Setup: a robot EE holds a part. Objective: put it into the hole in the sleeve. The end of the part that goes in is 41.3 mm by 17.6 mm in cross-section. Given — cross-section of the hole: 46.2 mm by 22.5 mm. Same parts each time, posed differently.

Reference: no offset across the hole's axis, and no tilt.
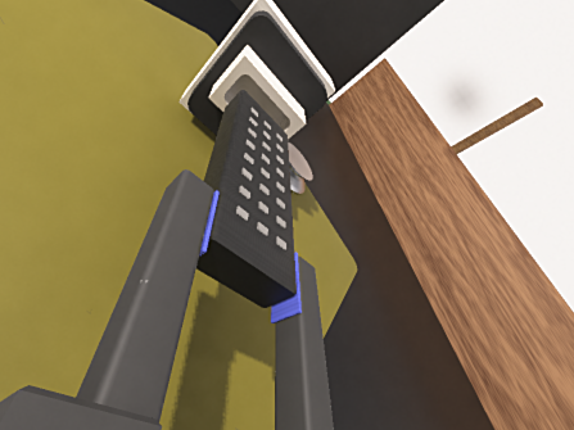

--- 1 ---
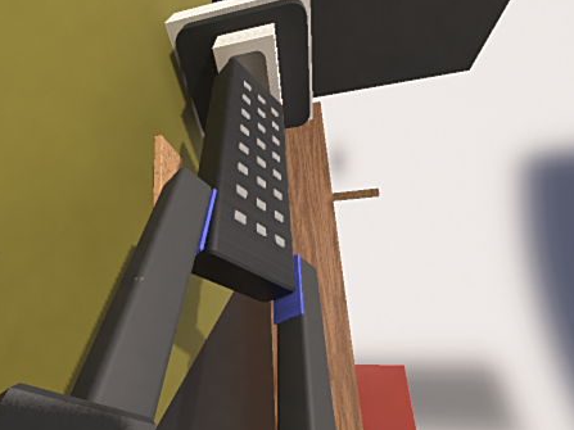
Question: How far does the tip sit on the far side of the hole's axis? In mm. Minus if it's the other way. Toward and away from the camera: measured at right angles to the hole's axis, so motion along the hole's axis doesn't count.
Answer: -5.1
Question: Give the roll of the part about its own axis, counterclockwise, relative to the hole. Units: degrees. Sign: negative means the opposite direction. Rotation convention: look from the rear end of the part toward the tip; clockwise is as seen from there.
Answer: 35
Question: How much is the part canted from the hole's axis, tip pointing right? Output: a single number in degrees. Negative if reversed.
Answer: -3

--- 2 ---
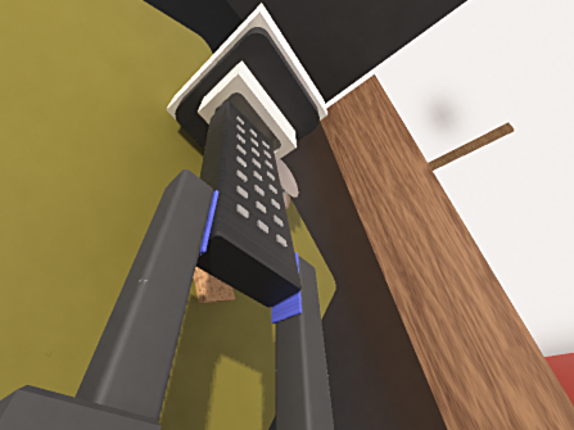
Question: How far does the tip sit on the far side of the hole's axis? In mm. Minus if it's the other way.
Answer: 1.5
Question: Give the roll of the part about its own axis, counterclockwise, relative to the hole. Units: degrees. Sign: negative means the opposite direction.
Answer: 5
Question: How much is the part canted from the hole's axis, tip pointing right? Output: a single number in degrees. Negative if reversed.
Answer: -5

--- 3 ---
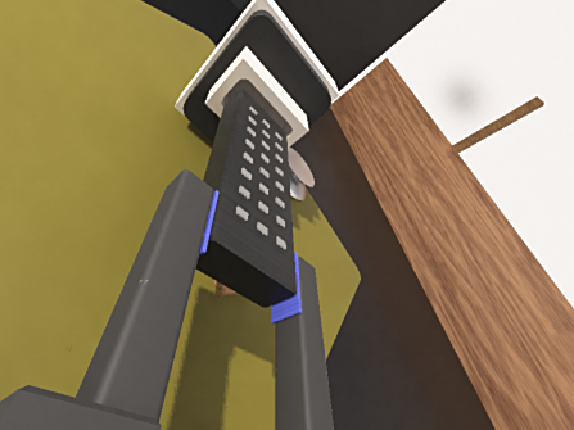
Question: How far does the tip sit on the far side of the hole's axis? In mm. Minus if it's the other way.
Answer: 1.6
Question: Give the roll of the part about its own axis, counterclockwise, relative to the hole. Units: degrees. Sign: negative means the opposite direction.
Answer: 0
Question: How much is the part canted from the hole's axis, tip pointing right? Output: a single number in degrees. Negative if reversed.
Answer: 0

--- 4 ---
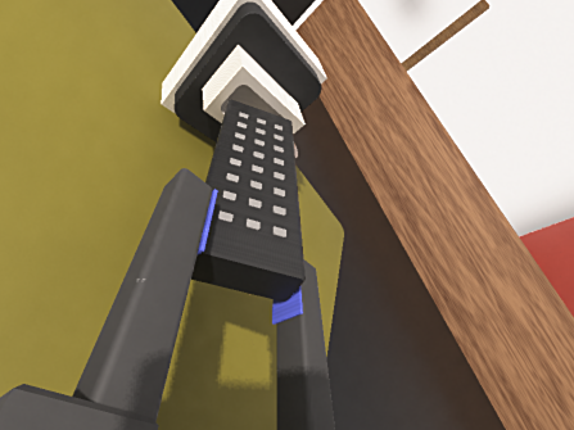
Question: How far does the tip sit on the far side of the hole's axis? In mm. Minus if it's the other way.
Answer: -0.6
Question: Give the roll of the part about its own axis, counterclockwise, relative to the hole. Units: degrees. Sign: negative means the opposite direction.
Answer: 26
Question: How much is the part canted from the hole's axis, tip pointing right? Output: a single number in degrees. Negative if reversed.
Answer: 8

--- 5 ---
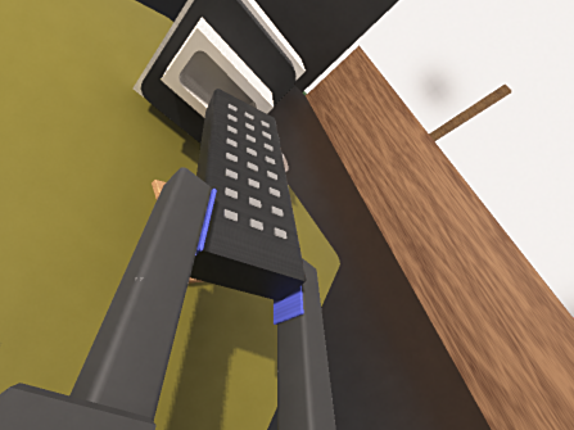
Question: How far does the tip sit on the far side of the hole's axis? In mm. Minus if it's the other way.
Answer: 10.5
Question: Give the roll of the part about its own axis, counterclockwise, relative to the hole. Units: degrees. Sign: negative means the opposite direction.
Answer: 16
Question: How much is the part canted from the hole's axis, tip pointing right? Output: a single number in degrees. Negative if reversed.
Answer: -2

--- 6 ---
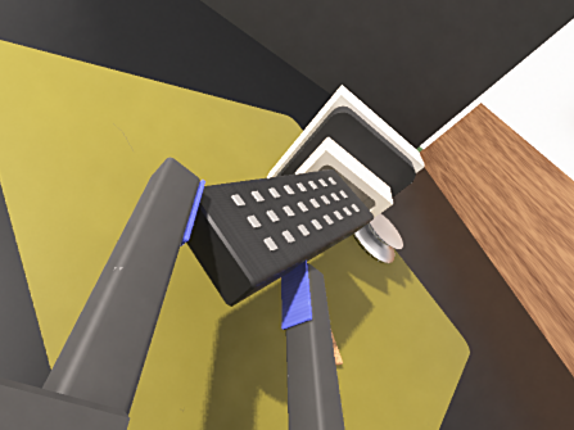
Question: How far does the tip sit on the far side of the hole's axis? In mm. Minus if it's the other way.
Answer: -2.4
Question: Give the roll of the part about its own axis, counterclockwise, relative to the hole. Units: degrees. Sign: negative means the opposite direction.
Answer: 1
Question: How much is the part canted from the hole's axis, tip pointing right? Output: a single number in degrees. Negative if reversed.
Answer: 22

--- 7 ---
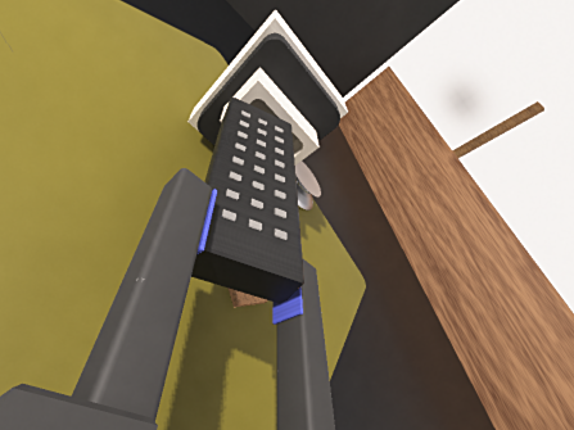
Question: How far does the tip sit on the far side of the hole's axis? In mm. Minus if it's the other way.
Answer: -8.4
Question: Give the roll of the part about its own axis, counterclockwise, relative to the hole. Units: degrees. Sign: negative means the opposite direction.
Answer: 21
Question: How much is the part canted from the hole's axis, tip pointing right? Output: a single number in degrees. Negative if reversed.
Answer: 0
